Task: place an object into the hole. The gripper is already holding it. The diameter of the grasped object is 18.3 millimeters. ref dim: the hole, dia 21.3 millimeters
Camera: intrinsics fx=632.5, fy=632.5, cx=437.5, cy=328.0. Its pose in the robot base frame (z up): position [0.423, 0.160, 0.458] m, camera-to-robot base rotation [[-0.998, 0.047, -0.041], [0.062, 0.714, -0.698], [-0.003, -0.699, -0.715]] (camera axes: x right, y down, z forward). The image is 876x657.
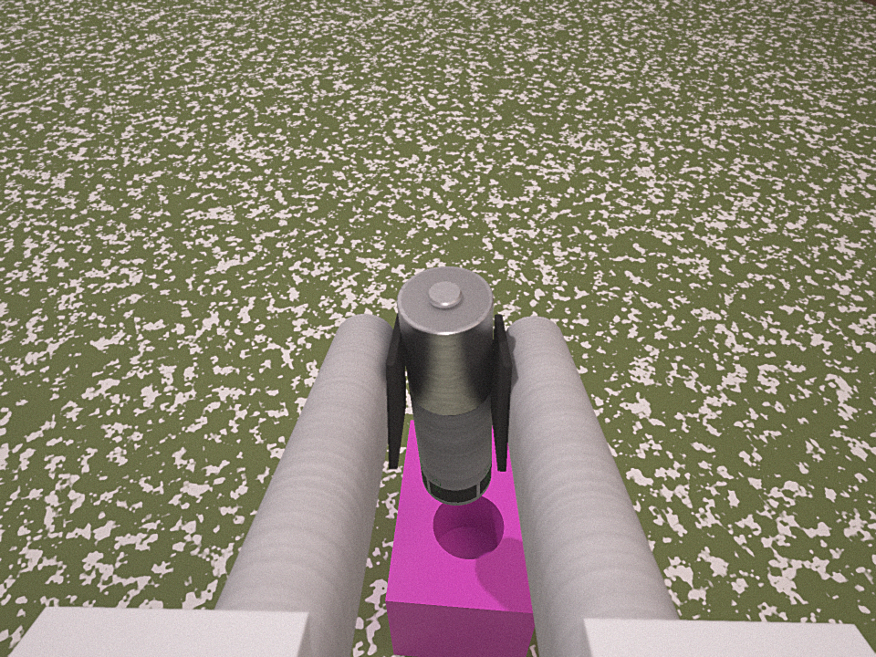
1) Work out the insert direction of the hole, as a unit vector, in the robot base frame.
[0.00, 0.00, -1.00]
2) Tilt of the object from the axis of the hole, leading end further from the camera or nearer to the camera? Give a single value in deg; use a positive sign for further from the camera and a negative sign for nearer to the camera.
+2
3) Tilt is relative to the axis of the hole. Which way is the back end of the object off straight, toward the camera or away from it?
Toward the camera, by 2°.
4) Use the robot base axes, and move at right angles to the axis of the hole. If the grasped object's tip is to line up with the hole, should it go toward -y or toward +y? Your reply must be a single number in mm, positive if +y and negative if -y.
-0.9
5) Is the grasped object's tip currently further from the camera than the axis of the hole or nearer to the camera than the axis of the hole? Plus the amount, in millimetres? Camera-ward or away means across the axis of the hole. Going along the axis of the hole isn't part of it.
1.4 mm nearer
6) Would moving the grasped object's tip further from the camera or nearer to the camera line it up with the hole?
further
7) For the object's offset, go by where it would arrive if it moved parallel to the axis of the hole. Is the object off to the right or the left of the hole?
It's off to the left.
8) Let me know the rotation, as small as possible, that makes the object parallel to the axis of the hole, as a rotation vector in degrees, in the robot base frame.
[1, -3, 0]
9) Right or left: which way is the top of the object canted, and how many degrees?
Left, 3 degrees
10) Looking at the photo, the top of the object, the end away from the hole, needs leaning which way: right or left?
right
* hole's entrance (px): [468, 524]
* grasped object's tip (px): [456, 474]
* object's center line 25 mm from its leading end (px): [453, 419]
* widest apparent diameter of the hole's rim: 71 px
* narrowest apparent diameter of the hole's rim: 66 px
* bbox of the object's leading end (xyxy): [422, 444, 491, 506]
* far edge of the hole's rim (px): [469, 493]
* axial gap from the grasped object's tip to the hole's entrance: 30.3 mm
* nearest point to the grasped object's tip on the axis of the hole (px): [472, 470]
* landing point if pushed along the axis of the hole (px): [454, 528]
